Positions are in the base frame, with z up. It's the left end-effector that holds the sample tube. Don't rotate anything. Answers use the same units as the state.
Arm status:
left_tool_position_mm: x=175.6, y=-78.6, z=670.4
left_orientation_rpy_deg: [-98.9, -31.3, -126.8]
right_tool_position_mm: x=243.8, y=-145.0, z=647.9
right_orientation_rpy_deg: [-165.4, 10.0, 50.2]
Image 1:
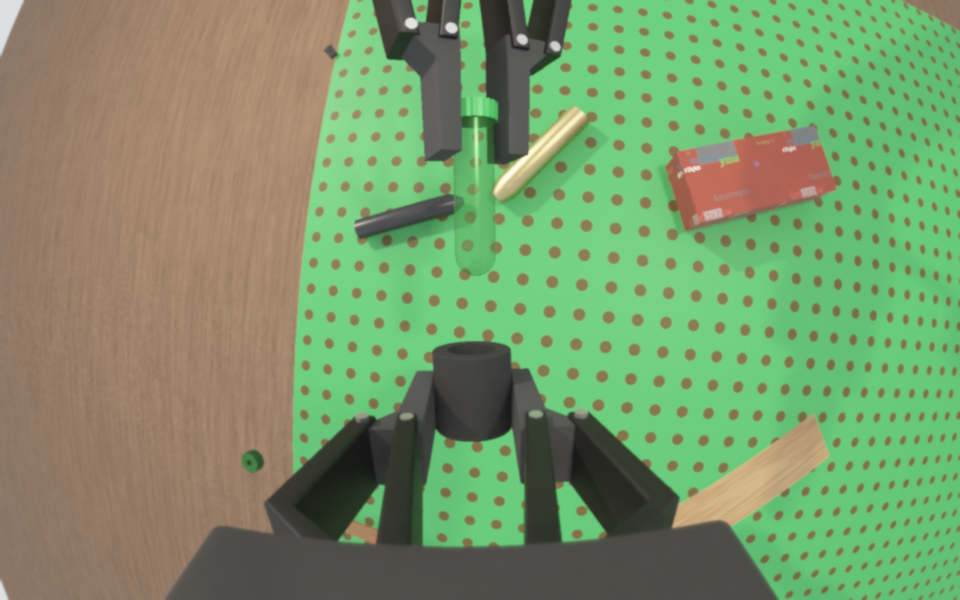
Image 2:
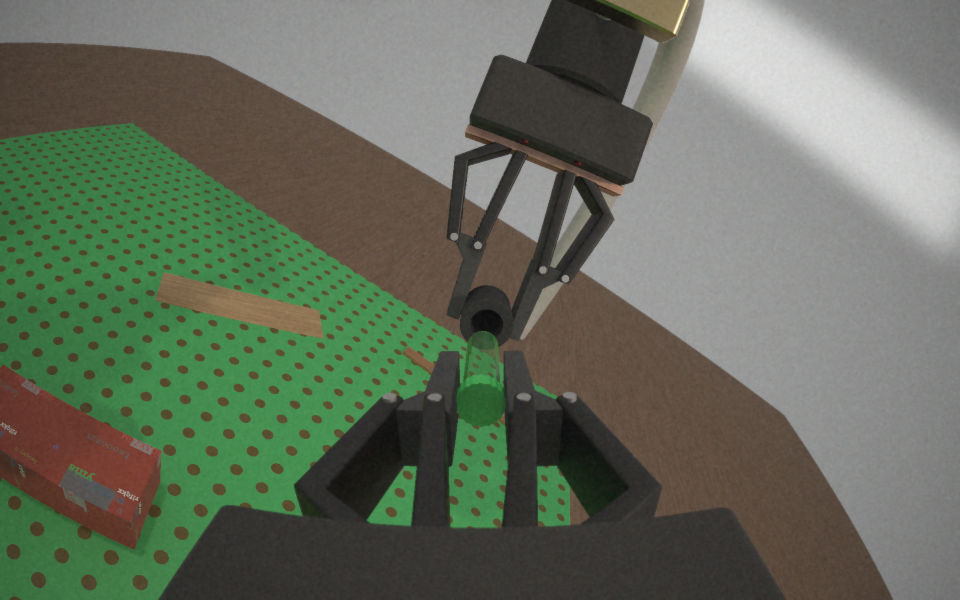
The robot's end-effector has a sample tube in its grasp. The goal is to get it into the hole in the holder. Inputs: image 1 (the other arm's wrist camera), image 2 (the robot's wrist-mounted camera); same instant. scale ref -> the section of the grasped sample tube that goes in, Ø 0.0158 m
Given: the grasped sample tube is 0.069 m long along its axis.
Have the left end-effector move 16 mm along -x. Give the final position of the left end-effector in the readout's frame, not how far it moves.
x=159.6, y=-78.6, z=670.4
